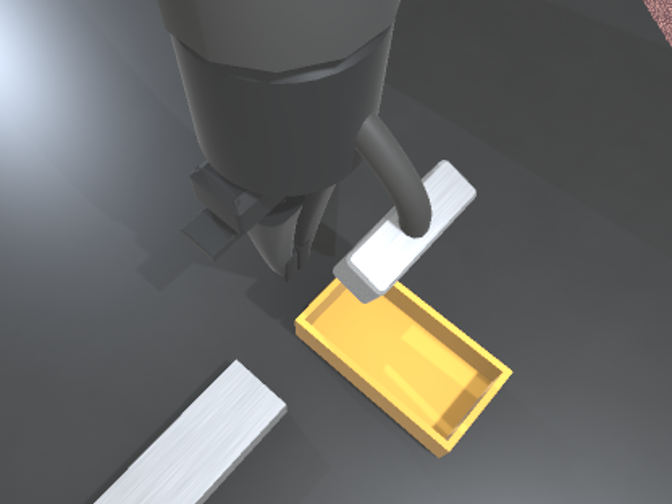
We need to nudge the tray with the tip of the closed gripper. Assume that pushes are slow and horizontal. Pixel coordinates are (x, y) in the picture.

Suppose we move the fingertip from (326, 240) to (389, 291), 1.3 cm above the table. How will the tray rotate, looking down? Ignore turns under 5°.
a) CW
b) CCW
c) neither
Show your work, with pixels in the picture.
In the picture, it goes mostly right.
The center of mass is at (397, 353).
The push's line passes above the center of mass.
Pushing right, above the center of mass, turns it clockwise.
Answer: a
